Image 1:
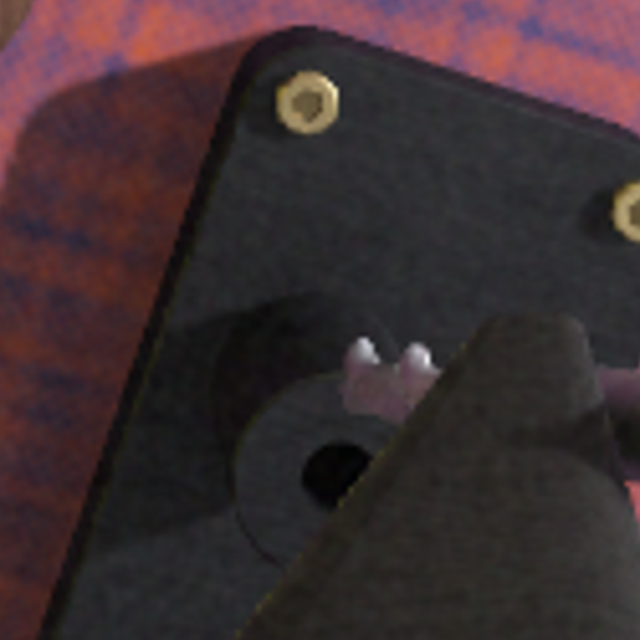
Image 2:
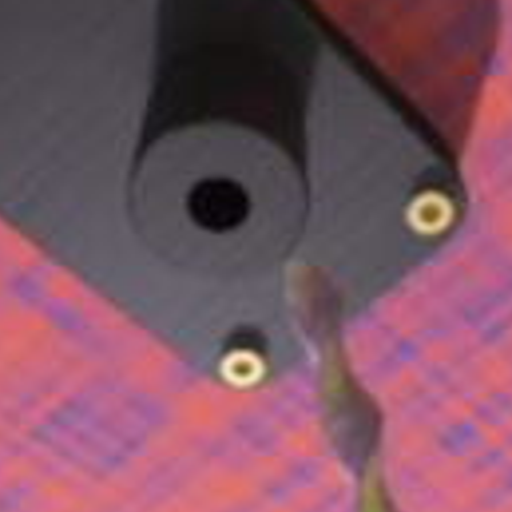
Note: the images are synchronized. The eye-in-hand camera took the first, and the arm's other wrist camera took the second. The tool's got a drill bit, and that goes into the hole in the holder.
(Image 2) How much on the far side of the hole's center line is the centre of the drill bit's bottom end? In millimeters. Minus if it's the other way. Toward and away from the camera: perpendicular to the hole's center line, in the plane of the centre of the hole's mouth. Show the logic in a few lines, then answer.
Image 2: leading end at [308, 273], hole at [218, 204]
Image 1: leading end at [358, 376], hole at [339, 479]
Let g be the gap along the axis, d the offset away from image 2's camera, and s the offset to the right in image 2
s ≈ 9.0 mm
In image 2 it looks 5.8 mm out along the axis: 0.46 g + 0.89 d - 0.07 s = 5.8
In image 1 it looks 4.0 mm across the axis (right is positive): 0.99 d - 0.1 s = 4.0
Solving: g = 4.4 mm, d = 4.9 mm
Final answer: 4.9
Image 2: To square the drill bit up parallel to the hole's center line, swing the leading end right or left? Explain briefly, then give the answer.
Leading end at [308, 273]
20 mm back along its center line: [354, 428]
If it were straight, that would be at [312, 392]
The difference has a component of 45.2 px right
At about 11.52 px/mm, that's 45.2 / 11.52 = 3.9 mm
Its rear end leans asin(3.9 / 20) = 11° that way, so its leading end points left
Final answer: right
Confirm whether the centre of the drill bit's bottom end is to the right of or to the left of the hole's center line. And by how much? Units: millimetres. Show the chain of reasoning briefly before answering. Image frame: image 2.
Leading end at [308, 273], hole at [218, 204]
Gap along the axis ≈ 4.5 mm
Pushed straight in, it lands at [307, 252]
Its miss has a component of 90.1 px right
Scale that way ≈ 10.06 px/mm
Offset = 90.1 / 10.06 = 9.0 mm
Final answer: right, 9.0 mm
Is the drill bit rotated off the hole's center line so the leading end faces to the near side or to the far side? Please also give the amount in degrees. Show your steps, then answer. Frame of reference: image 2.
Leading end at [308, 273]
20 mm back along its center line: [354, 428]
If it were straight, that would be at [312, 392]
The difference has a component of 42.4 px to the far side
At about 9.22 px/mm, that's 42.4 / 9.22 = 4.6 mm
Its rear end leans asin(4.6 / 20) = 13° that way, so its leading end points to the near side
Final answer: near side, 13 deg
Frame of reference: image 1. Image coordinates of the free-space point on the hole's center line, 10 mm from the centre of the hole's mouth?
[356, 528]
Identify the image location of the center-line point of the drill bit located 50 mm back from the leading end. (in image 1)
[584, 417]
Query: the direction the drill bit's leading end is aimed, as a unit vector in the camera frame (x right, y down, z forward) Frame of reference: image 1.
[-0.23, 0.14, 0.96]
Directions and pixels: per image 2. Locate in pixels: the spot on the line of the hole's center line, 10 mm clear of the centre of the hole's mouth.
[213, 254]
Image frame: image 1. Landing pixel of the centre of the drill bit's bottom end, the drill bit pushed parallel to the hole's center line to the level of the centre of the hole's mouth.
[351, 358]
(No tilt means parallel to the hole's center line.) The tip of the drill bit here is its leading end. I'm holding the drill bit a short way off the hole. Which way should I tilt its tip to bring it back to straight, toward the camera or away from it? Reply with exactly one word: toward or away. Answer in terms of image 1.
toward
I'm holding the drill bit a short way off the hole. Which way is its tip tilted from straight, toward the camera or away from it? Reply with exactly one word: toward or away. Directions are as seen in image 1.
away
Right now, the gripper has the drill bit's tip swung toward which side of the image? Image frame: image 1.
Left
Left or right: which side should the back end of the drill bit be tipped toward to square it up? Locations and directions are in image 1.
Left
